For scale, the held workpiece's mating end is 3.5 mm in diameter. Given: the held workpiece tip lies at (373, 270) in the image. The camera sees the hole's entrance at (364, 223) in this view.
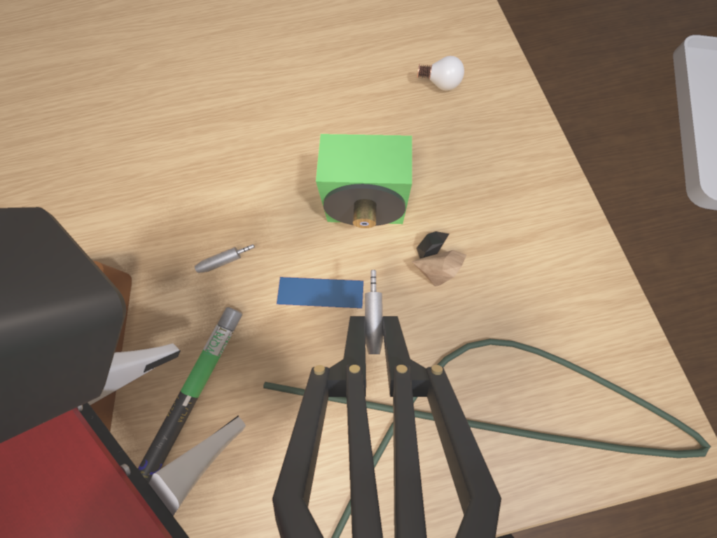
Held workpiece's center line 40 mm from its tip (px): (374, 339)
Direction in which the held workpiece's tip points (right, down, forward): [0.00, -0.97, 0.26]
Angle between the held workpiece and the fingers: 52.4°
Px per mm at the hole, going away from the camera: 0.6
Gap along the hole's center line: 40.8 mm
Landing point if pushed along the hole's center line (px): (375, 207)
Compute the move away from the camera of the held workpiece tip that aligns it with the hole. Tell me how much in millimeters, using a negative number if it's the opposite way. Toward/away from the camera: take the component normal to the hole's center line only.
24.8
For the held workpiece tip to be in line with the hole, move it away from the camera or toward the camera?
Away
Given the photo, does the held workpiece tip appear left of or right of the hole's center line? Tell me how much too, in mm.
Right, 6.9 mm
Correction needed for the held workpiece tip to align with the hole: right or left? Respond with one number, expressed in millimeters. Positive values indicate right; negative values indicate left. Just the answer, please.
-6.9
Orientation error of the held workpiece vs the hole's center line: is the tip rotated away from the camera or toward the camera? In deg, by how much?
Toward, 2.4°
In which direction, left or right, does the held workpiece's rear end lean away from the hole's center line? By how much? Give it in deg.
Right, 2.5°
